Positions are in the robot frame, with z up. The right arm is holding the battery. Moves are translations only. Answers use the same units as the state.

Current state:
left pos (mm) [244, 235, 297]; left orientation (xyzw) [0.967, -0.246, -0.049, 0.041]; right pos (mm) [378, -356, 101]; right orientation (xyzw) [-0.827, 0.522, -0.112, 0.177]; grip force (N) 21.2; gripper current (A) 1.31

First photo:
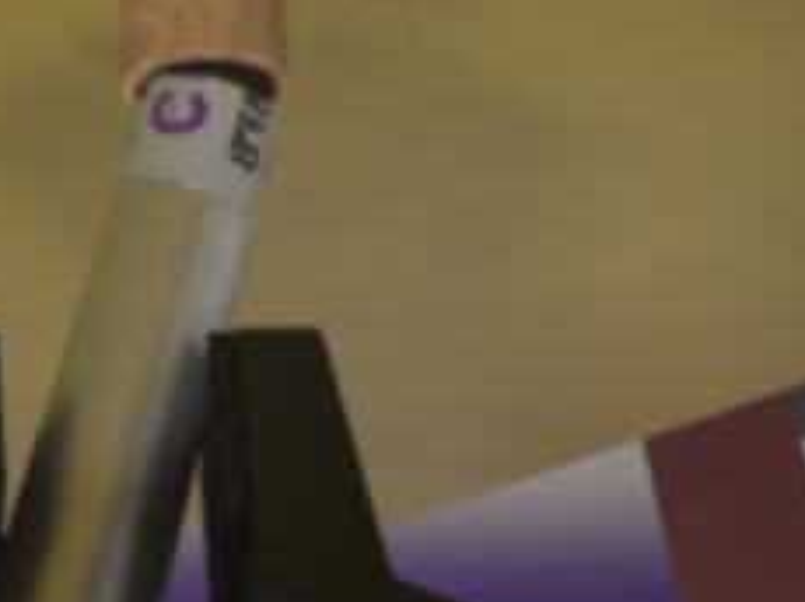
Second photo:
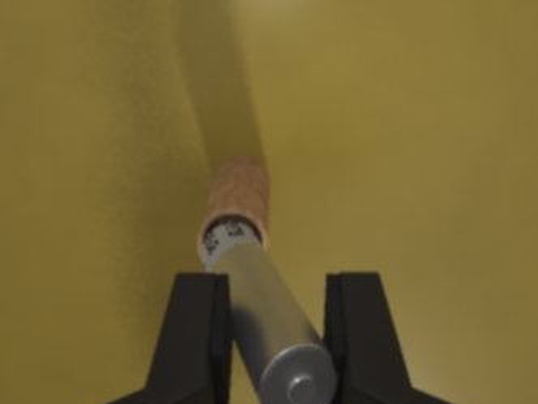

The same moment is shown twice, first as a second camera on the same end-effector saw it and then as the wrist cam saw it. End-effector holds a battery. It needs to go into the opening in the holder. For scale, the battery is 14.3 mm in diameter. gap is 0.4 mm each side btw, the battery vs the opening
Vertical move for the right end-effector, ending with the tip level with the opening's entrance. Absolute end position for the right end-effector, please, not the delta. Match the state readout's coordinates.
[378, -356, 99]
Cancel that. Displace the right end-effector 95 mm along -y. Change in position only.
[0, -95, 0]
